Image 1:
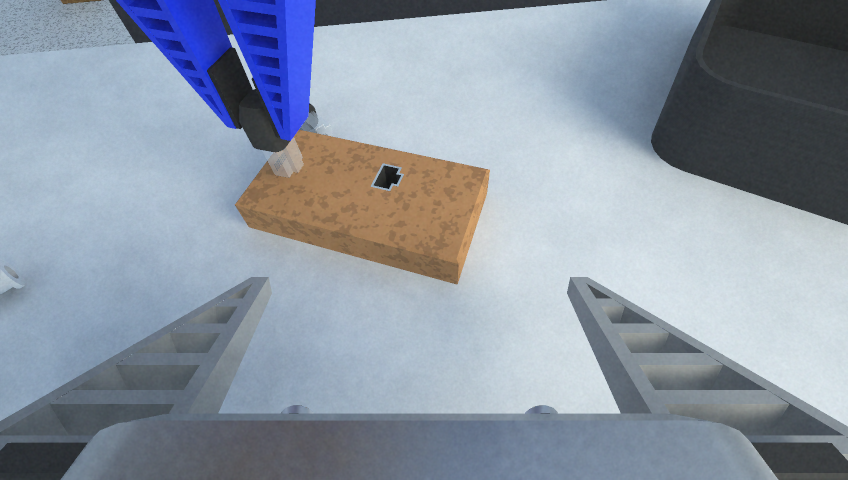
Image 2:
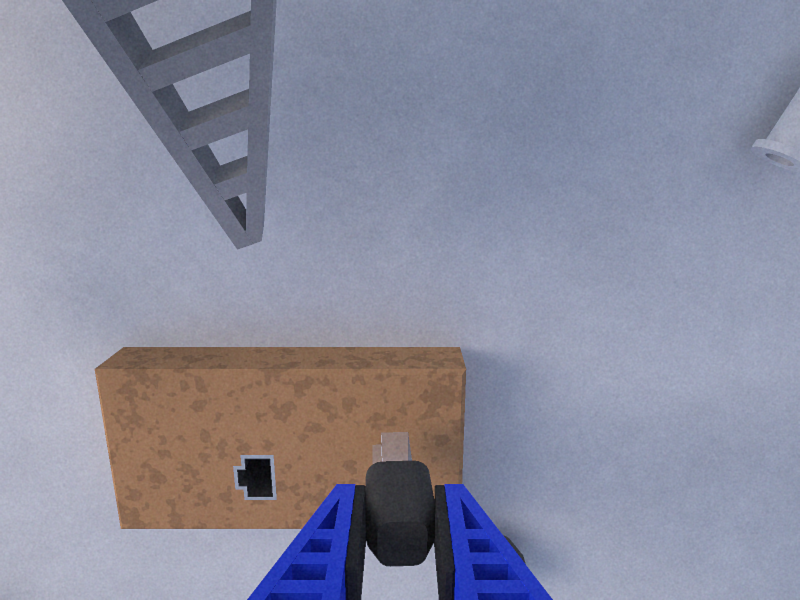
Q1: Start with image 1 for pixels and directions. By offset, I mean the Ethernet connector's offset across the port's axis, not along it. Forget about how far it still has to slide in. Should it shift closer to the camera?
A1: Yes

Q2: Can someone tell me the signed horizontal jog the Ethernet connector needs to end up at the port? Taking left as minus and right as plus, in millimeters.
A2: +36.5 mm

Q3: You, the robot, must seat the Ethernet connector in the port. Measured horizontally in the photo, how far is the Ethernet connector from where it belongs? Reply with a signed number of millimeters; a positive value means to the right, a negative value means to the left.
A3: -36.5 mm

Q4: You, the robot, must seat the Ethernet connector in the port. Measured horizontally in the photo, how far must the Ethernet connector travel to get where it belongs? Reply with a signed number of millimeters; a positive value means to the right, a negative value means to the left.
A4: +36.5 mm

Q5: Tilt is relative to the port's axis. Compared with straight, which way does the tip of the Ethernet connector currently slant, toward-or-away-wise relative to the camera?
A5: Toward the camera

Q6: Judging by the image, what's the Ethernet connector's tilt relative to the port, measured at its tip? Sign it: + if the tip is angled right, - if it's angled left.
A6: 3°
